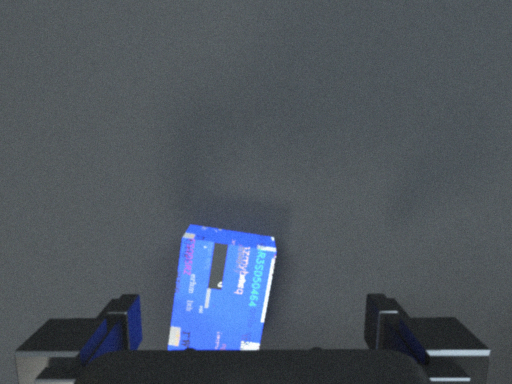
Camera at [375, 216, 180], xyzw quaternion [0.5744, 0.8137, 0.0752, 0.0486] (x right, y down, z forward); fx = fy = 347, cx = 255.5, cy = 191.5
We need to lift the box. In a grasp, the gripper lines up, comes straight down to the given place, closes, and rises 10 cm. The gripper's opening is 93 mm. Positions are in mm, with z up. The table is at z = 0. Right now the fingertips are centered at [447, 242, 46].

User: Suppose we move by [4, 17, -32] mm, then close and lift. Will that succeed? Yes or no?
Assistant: No
